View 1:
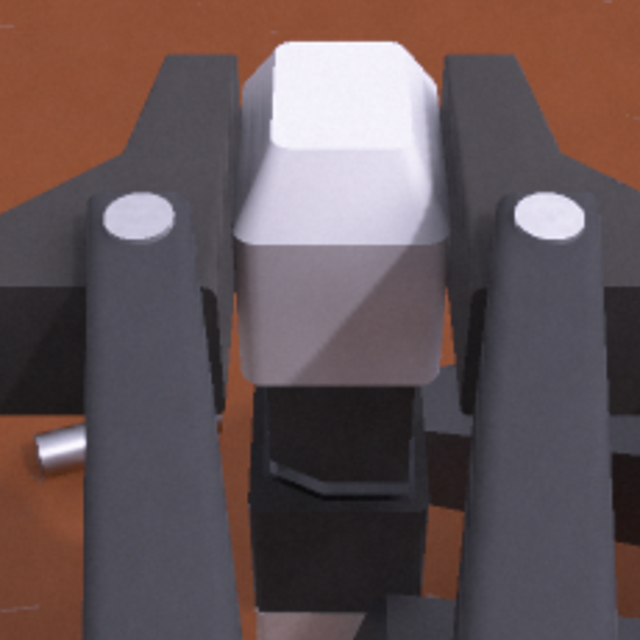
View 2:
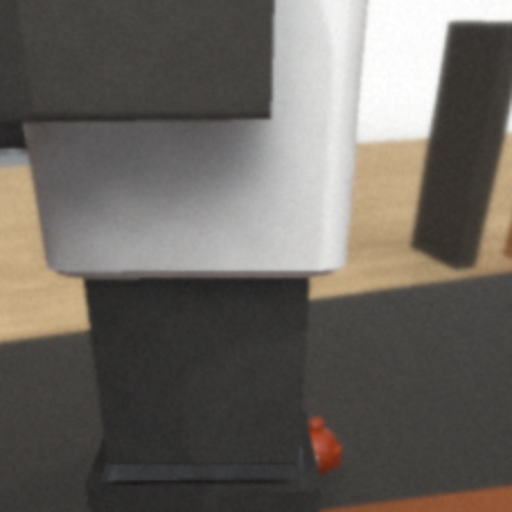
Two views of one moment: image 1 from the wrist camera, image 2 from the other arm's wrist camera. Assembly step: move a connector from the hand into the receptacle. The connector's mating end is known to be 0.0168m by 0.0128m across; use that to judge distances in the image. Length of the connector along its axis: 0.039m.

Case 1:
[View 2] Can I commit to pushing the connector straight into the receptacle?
Yes. It's lined up and straight, so push it straight in.

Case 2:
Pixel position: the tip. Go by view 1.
[338, 413]

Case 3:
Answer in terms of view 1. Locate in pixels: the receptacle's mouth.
[338, 422]

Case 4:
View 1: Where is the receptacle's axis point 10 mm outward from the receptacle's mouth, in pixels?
[338, 353]

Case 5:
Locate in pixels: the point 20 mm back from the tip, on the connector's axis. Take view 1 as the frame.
[339, 265]

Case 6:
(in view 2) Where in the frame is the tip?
[205, 433]

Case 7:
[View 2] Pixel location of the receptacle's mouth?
[206, 445]

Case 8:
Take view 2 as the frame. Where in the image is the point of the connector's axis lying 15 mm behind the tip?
[200, 269]

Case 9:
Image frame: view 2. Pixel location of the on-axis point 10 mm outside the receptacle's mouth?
[203, 345]

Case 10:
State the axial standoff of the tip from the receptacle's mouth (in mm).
1.4

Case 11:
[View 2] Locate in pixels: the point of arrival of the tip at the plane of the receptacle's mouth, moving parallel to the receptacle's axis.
[206, 445]

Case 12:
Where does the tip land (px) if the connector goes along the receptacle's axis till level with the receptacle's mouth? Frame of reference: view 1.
[338, 422]
